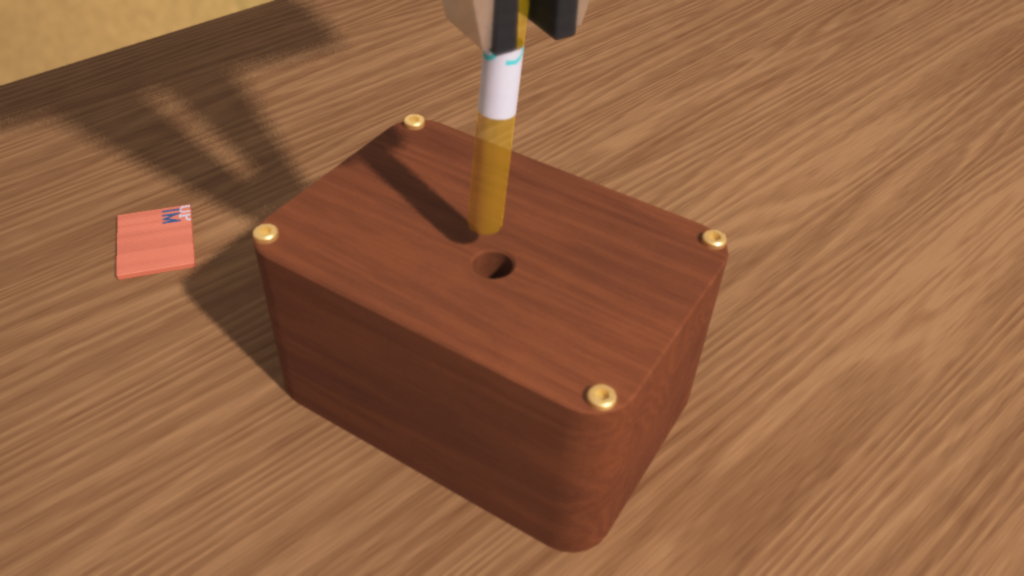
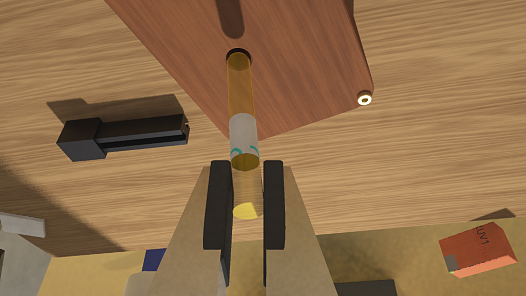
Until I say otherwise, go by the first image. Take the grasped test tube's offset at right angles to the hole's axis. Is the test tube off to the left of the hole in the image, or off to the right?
It's off to the left.

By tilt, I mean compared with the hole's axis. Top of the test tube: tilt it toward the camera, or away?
Toward

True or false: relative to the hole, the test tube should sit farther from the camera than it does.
False

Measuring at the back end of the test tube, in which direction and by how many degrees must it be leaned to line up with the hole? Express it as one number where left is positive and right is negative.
+4°

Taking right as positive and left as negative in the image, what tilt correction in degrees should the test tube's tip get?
4°
